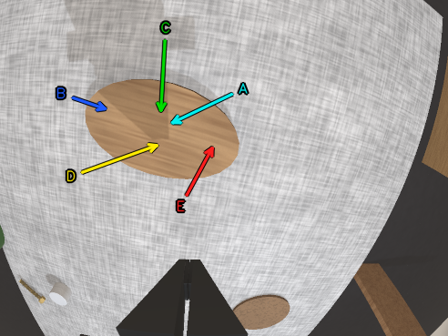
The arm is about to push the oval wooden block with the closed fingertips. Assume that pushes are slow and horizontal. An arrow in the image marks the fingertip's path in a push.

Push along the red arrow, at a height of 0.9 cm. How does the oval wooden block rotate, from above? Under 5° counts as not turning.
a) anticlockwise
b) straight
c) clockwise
a
